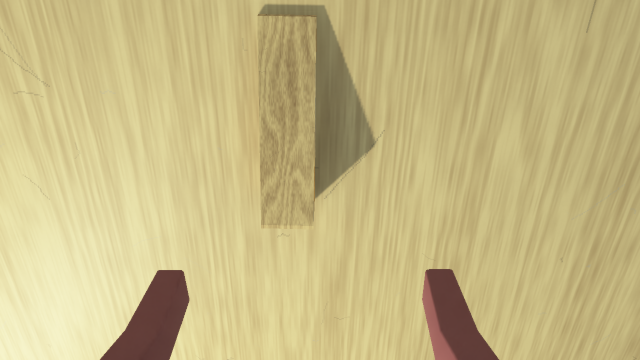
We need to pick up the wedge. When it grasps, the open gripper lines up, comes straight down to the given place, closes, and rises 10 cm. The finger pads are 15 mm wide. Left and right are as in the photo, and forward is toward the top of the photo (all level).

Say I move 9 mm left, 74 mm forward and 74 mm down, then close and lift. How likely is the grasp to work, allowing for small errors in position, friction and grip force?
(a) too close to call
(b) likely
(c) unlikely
c
